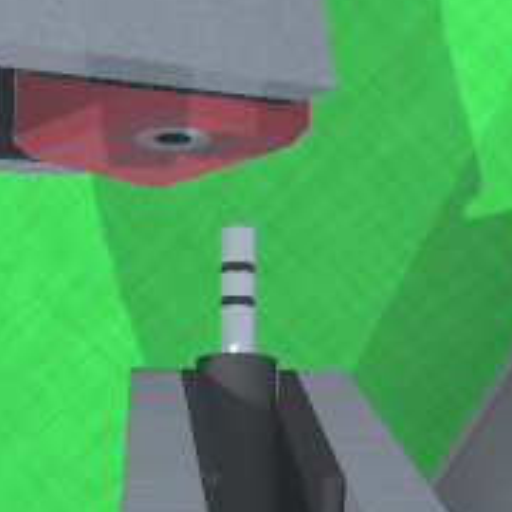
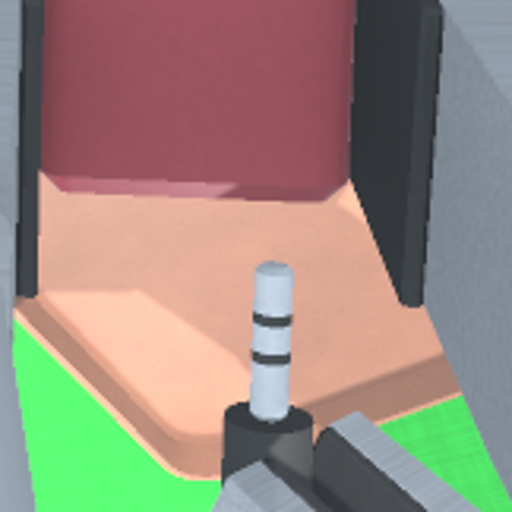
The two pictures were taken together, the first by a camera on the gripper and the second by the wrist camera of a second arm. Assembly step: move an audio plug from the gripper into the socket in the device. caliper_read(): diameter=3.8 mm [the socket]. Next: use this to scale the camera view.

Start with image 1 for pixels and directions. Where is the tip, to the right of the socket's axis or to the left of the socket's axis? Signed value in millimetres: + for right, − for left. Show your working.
Tip at [238, 225], socket at [172, 138]
Gap along the axis ≈ 9.3 mm
Pushed straight in, it lands at [237, 138]
Its miss has a component of 64.7 px right
Scale that way ≈ 9.69 px/mm
Offset = 64.7 / 9.69 = 6.7 mm
Answer: 6.7
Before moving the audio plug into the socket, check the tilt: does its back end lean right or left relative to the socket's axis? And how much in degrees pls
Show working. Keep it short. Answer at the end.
Tip at [238, 225]
20 mm back along its center line: [236, 419]
If it were straight, that would be at [239, 419]
The difference has a component of 2.9 px left
At about 10.09 px/mm, that's 2.9 / 10.09 = 0.3 mm
Its back end leans asin(0.3 / 20) = 1° that way, so its tip points right
Answer: 1 deg left
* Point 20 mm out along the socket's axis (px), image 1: [172, 327]
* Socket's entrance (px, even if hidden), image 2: [233, 176]
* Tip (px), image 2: [274, 265]
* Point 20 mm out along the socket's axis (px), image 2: [224, 398]
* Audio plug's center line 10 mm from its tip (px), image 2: [270, 373]
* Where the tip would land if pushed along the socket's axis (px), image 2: [278, 163]
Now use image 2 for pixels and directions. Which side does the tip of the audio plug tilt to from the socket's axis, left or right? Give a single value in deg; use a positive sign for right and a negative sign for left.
0
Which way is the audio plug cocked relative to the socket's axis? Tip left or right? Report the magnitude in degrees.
0 deg
